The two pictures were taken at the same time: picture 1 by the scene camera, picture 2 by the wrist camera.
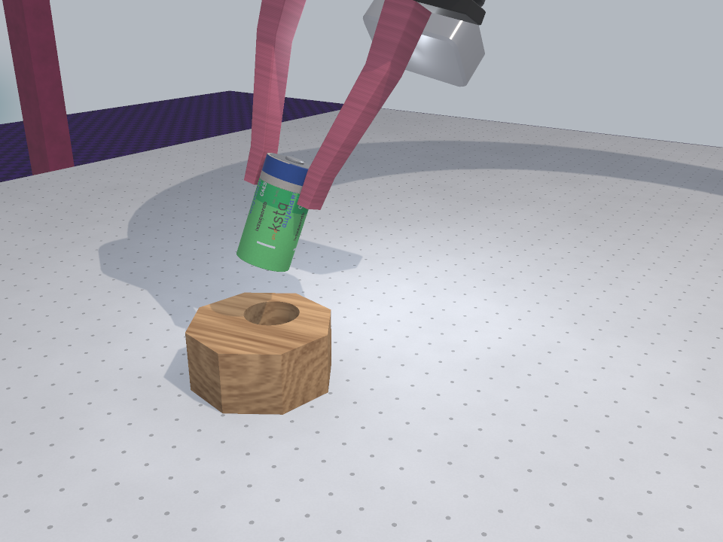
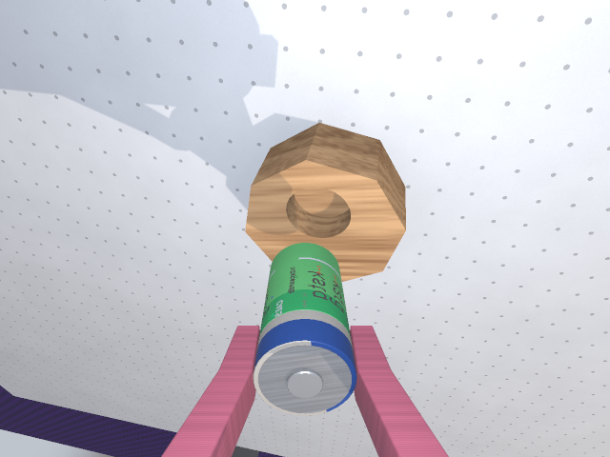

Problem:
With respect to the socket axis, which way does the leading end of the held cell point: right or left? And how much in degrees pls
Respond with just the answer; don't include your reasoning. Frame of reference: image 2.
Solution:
Left, 8 degrees
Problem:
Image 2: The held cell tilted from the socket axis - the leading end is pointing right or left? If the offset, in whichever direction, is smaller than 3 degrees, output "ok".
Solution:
Left
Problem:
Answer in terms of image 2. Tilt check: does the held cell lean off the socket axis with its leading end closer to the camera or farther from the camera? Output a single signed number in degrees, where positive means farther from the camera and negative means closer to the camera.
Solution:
+19
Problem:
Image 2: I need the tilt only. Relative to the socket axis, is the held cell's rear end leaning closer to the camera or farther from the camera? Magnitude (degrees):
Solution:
Closer, 19 degrees
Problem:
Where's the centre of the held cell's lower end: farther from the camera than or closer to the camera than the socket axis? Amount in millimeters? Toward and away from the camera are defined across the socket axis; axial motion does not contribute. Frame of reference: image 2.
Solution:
Farther, 4.7 mm
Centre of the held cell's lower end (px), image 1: (262, 261)
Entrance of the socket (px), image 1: (271, 312)
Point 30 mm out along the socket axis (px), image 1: (269, 256)
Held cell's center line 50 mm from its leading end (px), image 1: (294, 161)
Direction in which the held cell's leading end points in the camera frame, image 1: [-0.32, 0.92, 0.22]
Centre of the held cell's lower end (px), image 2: (304, 272)
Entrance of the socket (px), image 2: (318, 214)
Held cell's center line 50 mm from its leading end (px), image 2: (304, 381)
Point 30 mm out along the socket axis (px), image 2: (304, 266)
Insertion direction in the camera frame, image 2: [0.19, -0.66, 0.72]
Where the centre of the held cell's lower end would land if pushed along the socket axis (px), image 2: (317, 222)
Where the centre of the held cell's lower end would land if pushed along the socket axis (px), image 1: (265, 316)
